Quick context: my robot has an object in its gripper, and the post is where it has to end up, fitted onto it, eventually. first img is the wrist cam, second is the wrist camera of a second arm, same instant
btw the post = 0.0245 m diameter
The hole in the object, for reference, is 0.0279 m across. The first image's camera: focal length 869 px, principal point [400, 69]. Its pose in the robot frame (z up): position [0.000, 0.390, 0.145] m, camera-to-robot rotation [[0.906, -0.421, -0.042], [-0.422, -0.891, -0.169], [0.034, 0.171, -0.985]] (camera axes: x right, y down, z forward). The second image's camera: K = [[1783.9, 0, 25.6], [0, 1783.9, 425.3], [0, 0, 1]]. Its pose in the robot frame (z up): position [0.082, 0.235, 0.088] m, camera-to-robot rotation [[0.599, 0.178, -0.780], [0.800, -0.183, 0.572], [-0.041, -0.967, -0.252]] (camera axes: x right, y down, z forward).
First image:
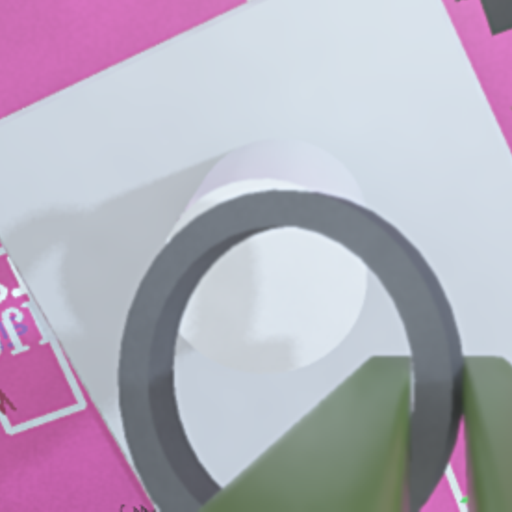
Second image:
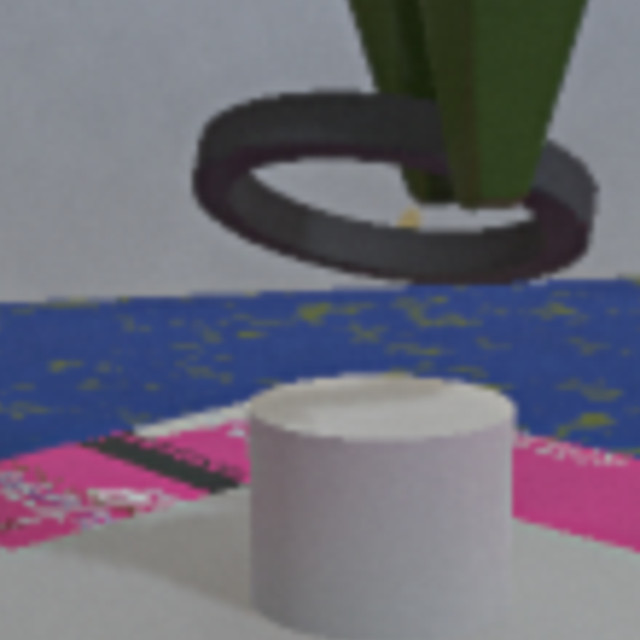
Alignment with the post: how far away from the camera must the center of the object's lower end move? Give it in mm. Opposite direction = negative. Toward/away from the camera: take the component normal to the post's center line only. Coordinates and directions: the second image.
+5.5

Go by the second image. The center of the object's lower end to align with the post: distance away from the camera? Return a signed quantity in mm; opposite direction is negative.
+5.5

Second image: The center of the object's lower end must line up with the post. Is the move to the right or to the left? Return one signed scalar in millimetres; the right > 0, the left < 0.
-0.3

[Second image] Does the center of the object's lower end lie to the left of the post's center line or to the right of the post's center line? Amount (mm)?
0.3 mm right

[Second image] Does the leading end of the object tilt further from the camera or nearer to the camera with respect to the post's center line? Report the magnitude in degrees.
28° nearer

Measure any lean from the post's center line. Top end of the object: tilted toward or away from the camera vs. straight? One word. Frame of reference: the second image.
away

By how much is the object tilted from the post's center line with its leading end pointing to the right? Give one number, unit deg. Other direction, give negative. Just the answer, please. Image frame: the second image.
-9
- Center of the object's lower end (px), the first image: [294, 369]
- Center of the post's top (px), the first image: [263, 278]
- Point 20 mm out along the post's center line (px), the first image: [238, 363]
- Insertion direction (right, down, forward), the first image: [-0.03, -0.17, 0.98]
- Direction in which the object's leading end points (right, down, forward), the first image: [0.33, 0.17, 0.93]
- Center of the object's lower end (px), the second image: [385, 221]
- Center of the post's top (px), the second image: [379, 405]
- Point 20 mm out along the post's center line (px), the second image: [381, 192]
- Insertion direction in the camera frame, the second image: [0.04, 0.97, 0.25]
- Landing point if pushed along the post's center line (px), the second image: [383, 420]
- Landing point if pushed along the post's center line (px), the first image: [308, 292]
